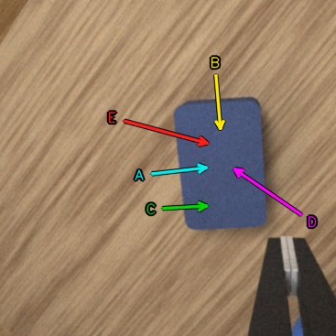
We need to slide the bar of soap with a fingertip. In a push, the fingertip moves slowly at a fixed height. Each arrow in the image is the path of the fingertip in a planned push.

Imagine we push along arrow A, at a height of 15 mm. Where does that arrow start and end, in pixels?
From [152, 173] to [206, 167]

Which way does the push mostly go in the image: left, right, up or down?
right

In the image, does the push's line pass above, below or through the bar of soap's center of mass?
Through it

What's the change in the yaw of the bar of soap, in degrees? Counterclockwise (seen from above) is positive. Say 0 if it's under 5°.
0
